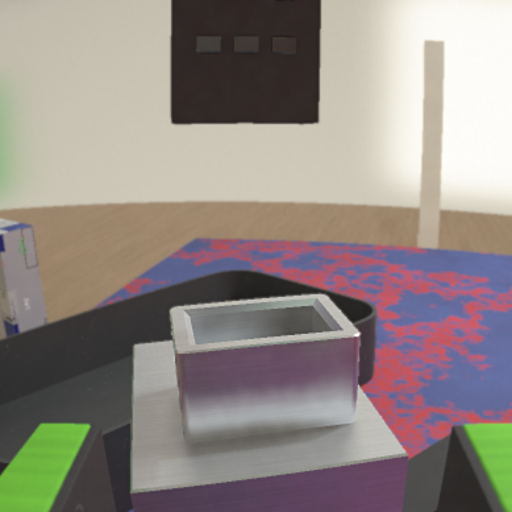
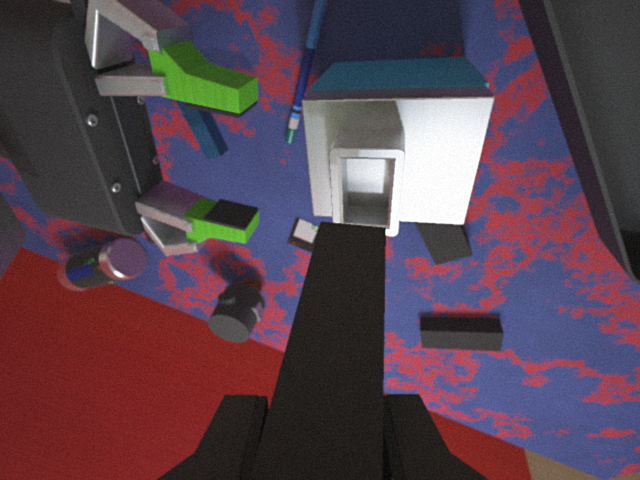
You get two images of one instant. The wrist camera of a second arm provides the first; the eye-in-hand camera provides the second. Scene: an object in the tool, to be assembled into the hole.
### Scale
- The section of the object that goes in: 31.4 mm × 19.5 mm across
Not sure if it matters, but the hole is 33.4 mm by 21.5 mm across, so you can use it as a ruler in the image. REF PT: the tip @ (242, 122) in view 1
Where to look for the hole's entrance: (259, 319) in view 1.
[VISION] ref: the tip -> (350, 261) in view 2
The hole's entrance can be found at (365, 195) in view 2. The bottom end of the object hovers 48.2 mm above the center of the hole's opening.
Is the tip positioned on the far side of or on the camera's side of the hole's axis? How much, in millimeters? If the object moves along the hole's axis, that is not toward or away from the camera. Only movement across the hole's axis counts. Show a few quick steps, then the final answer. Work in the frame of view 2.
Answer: View 2: tip at (350, 261), hole at (365, 195)
View 1: tip at (242, 122), hole at (259, 319)
Let g be the gap along the axis, d the offset away from view 2's camera, and s the offset to the right in view 2
s ≈ -0.6 mm
In view 2 it looks 22.1 mm out along the axis: 0.5 g + 0.86 d = 22.1
In view 1 it looks 44.9 mm out along the axis: 0.94 g + 0.35 s = 44.9
Solving: g = 48.0 mm, d = -2.2 mm
Final answer: 2.2 mm to the camera's side
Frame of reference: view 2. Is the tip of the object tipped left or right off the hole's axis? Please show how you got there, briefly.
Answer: Tip at (350, 261)
50 mm back along its center line: (327, 425)
If it were straight, that would be at (316, 419)
The difference has a component of 11.8 px right
At about 4.79 px/mm, that's 11.8 / 4.79 = 2.5 mm
Its tail end leans asin(2.5 / 50) = 3° that way, so its tip points left
Final answer: left
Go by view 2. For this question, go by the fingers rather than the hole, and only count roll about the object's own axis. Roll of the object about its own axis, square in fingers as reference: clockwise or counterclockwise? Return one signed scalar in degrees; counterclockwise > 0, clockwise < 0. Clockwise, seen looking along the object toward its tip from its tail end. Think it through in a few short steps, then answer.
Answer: Across its tip, its midline runs from (321, 258) to (379, 264)
Square in the fingers, that would run from (321, 258) to (379, 264)
So it's rolled about 0°
Final answer: 0
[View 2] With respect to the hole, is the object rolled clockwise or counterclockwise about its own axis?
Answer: clockwise
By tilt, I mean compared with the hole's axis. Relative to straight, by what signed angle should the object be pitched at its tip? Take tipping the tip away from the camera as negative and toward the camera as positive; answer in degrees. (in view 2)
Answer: -2°
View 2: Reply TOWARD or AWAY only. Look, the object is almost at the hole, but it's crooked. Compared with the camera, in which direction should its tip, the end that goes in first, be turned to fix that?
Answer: AWAY
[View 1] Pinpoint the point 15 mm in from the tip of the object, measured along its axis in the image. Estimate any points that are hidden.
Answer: (242, 58)
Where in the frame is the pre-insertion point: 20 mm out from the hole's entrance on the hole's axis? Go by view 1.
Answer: (256, 240)
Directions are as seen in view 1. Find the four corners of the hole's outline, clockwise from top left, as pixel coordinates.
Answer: (189, 311), (312, 300), (335, 328), (195, 342)
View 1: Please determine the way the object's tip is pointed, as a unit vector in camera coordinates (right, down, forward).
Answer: [-0.01, 0.92, 0.40]
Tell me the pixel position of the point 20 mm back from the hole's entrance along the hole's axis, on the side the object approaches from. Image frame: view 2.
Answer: (360, 220)
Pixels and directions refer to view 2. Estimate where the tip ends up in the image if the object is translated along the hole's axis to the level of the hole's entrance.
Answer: (364, 190)
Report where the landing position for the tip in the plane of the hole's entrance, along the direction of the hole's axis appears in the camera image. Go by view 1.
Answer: (249, 320)
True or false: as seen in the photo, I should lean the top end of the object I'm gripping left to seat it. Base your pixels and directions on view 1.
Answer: True
